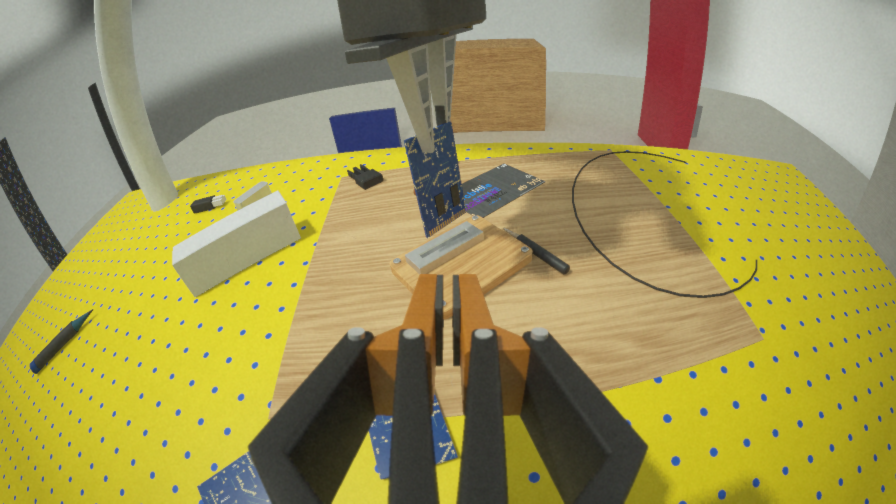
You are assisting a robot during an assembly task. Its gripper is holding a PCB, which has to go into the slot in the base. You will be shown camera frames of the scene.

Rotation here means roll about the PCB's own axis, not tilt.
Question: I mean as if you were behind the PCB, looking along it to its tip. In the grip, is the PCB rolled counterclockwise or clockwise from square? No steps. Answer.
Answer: clockwise
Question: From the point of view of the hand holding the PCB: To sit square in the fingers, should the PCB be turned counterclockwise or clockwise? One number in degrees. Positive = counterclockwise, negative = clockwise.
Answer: 21
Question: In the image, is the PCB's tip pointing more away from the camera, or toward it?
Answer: away
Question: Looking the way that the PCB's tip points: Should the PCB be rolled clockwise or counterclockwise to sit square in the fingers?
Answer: counterclockwise
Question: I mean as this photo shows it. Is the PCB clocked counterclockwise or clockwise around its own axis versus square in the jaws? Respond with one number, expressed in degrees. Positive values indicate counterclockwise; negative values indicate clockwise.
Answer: -21
